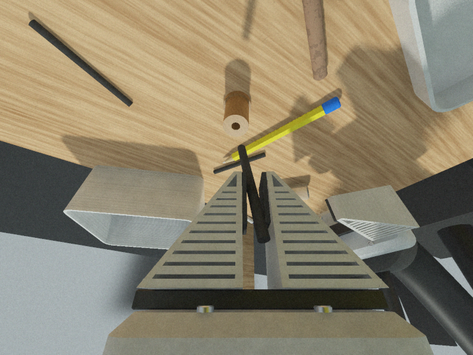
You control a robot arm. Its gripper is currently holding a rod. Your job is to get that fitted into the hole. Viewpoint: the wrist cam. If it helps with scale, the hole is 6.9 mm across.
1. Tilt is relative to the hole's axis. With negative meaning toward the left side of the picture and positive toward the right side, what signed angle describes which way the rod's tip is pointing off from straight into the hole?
-8°
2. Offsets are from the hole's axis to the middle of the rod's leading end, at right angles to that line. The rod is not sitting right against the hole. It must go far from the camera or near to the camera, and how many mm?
Far from the camera, by 1.9 mm.
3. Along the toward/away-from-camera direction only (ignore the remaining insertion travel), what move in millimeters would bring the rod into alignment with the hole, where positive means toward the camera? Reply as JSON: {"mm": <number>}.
{"mm": -1.9}
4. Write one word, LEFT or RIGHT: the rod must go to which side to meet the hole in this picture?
LEFT
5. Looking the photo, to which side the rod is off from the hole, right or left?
Right
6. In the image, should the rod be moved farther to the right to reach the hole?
No
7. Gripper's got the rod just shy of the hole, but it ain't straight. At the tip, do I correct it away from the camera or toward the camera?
Toward
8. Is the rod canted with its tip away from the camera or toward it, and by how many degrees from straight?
Tip away from the camera, 10°
